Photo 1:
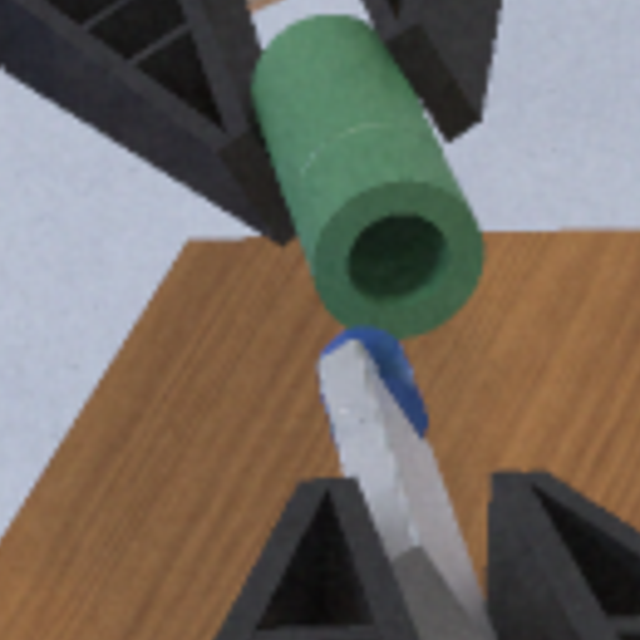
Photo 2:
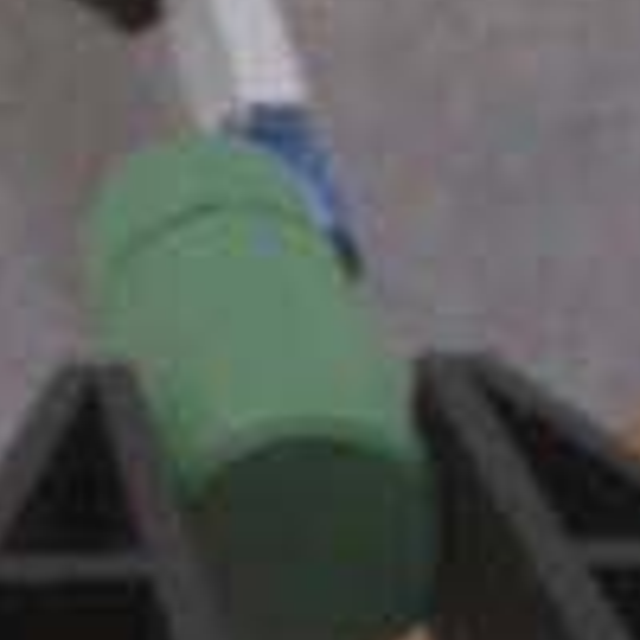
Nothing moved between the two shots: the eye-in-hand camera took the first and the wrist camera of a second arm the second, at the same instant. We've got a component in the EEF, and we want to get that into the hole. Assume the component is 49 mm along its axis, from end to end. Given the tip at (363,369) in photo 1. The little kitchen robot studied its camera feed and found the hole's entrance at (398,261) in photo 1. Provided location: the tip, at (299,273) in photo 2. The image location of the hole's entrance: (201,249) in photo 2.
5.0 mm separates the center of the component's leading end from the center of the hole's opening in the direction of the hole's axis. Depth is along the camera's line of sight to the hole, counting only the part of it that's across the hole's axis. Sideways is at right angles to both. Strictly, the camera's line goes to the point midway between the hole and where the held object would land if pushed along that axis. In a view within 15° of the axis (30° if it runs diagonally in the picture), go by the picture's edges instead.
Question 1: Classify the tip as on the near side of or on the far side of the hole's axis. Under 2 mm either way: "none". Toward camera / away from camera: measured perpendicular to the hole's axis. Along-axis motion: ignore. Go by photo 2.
Far side
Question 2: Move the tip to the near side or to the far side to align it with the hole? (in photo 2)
Near side
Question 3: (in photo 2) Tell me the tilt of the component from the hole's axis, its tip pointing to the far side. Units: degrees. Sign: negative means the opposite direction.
11
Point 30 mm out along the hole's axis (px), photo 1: (480,461)
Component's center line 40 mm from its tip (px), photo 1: (423,570)
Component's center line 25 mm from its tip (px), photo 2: (228,44)
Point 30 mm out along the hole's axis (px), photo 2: (138,66)
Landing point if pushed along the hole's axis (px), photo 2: (314,308)
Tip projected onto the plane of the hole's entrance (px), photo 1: (352,339)
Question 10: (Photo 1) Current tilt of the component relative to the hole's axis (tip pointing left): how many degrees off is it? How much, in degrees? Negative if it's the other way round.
-1
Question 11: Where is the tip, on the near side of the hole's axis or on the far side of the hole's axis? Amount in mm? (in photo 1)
Far side, 4 mm
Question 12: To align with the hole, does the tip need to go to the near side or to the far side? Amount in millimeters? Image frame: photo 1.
Near side, 4 mm
